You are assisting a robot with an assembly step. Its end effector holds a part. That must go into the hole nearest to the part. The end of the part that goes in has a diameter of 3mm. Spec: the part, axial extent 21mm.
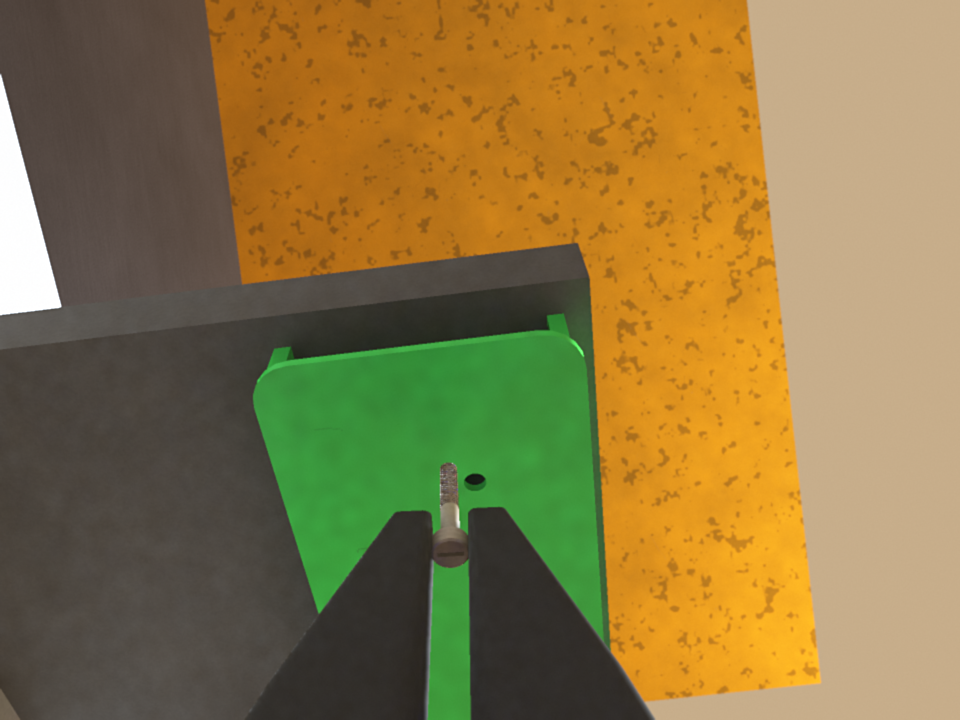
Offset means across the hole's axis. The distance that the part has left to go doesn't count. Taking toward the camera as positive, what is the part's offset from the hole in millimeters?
7.3 mm
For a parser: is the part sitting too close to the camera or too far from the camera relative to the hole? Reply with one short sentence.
It is too close to the camera.
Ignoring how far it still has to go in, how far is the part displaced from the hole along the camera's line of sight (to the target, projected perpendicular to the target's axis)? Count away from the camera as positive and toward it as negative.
-7.3 mm
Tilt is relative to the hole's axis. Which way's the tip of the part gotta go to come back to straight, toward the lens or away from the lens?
Toward
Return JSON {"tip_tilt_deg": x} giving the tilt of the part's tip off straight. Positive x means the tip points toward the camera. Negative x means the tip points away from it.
{"tip_tilt_deg": -3}
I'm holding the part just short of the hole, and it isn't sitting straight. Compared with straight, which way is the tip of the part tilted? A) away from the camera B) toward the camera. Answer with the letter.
A
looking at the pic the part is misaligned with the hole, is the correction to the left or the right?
to the right
